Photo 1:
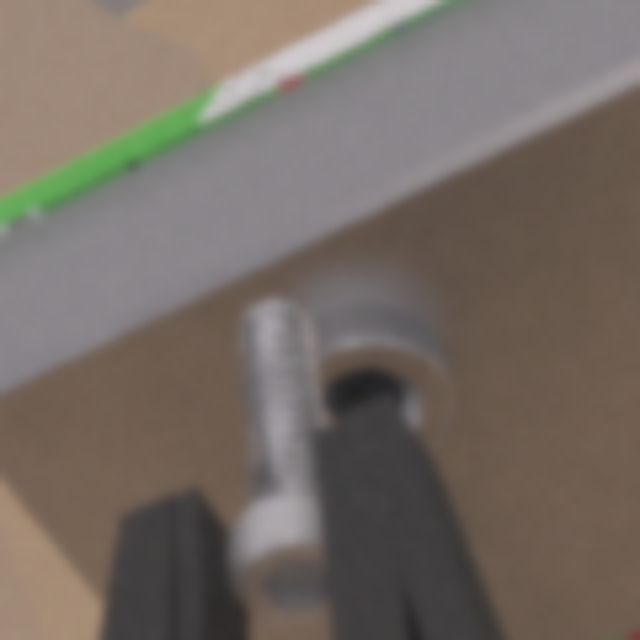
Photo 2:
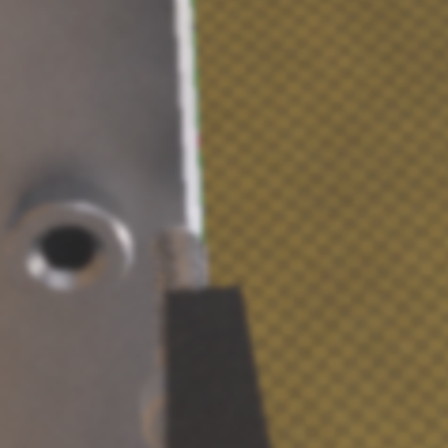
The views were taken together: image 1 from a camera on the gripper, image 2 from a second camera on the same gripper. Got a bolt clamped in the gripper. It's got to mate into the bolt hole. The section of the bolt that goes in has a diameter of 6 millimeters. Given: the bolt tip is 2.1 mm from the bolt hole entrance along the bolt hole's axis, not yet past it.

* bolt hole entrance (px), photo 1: [366, 410]
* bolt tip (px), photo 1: [276, 329]
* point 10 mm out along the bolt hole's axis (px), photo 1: [376, 487]
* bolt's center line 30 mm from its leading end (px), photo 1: [297, 582]
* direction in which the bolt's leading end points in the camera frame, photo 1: [0.00, -0.67, 0.74]
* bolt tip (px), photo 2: [177, 246]
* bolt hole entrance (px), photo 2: [67, 256]
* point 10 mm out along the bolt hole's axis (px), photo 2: [67, 310]
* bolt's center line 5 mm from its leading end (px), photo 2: [179, 273]
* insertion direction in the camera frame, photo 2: [0.00, -0.67, 0.74]
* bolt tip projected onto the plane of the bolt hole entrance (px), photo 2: [177, 235]
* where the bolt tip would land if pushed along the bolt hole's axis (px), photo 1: [274, 313]
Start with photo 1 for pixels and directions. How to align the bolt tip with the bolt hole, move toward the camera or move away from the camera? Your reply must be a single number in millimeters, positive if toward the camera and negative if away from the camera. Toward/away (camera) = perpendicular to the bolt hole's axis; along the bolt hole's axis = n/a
-11
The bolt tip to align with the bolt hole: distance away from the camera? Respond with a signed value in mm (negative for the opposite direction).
+11
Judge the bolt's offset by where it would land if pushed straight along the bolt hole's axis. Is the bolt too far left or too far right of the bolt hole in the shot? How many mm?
Left, 7 mm
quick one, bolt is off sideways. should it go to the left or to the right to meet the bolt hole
to the right
